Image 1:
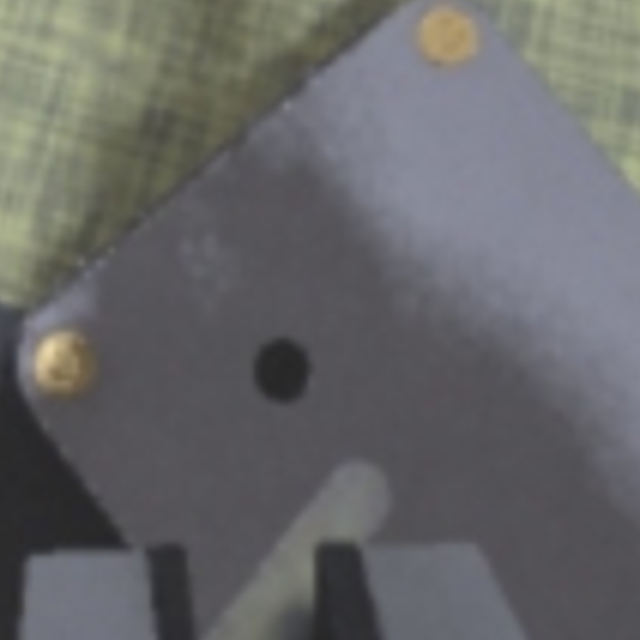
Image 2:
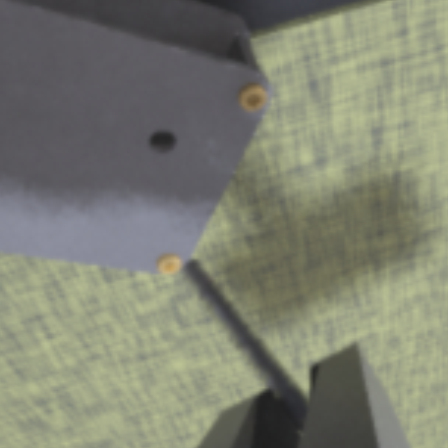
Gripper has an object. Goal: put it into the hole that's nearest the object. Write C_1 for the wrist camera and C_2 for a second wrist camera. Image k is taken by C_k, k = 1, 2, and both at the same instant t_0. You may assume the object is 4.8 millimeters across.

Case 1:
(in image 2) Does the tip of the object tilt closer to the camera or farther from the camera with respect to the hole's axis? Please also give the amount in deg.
7.0° farther
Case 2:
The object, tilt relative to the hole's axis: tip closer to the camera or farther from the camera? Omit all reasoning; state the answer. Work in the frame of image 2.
Farther
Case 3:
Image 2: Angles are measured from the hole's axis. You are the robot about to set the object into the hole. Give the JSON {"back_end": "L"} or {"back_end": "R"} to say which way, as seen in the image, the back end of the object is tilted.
{"back_end": "R"}
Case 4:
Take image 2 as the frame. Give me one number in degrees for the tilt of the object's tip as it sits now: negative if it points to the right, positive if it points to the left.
+15.6°
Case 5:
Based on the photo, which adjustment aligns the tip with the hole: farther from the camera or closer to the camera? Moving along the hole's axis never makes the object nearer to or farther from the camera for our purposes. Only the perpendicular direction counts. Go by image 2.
Farther
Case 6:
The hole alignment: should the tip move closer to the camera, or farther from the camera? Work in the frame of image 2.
Farther
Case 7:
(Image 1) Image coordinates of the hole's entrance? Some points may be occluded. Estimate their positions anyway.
x=283, y=371
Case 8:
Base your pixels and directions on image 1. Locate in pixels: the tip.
x=359, y=494
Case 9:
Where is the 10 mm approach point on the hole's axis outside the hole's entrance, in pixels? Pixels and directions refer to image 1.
x=297, y=381
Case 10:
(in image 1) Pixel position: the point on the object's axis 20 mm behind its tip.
x=324, y=546
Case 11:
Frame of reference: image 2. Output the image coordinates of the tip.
x=191, y=270
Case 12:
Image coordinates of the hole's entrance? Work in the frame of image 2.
x=162, y=141
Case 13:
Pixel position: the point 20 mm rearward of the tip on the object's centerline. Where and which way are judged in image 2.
x=238, y=330
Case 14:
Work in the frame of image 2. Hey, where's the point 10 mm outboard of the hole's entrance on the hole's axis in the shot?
x=170, y=171
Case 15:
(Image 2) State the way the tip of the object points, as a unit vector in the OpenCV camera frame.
[-0.53, -0.62, 0.58]
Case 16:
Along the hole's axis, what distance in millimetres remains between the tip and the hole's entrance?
44.1 mm
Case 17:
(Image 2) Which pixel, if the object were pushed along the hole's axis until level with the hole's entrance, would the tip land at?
x=151, y=126
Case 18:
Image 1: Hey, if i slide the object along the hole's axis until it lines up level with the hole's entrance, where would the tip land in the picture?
x=282, y=424
